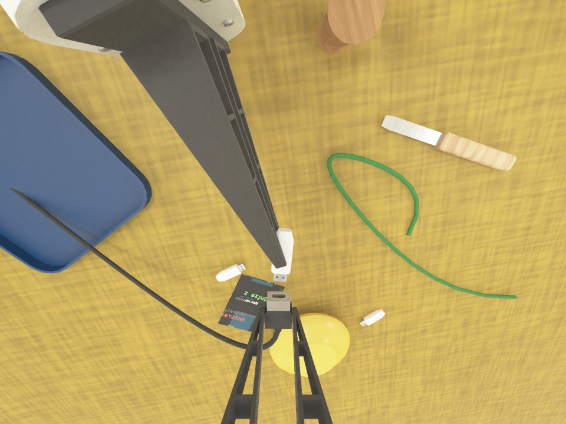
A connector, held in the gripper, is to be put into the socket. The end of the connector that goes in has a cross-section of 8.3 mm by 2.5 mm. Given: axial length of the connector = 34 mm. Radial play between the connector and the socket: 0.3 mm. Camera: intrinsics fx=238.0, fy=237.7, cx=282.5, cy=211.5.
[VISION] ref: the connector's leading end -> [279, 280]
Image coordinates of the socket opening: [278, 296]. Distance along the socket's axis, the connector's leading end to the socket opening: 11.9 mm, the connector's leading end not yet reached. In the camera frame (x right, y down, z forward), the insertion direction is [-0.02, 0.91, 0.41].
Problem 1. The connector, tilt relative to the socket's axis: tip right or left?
left

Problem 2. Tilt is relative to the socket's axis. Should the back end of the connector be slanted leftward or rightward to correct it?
It should be slanted leftward.

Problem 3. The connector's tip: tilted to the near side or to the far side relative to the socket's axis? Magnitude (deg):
near side, 4°

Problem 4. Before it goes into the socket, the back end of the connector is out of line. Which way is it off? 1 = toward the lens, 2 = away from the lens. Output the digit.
2

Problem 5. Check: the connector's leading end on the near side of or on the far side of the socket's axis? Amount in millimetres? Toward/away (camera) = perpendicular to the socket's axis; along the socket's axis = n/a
far side, 0.3 mm

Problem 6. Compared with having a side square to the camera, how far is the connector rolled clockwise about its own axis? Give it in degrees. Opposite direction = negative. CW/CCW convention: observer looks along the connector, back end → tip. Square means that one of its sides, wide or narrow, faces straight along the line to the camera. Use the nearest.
-3

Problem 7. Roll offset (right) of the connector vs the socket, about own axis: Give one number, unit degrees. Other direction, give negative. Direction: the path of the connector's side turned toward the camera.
0

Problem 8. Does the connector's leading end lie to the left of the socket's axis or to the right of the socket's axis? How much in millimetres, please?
right, 0.6 mm

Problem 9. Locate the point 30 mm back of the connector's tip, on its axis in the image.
[284, 235]

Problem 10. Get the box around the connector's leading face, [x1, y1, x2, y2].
[273, 279, 286, 282]

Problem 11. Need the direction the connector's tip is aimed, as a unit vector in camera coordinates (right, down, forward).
[-0.09, 0.94, 0.34]

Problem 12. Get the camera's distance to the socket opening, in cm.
15.8 cm

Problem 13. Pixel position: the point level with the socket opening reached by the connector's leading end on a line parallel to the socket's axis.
[279, 295]

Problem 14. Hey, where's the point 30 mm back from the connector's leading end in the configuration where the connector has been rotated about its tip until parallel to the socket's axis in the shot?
[280, 237]
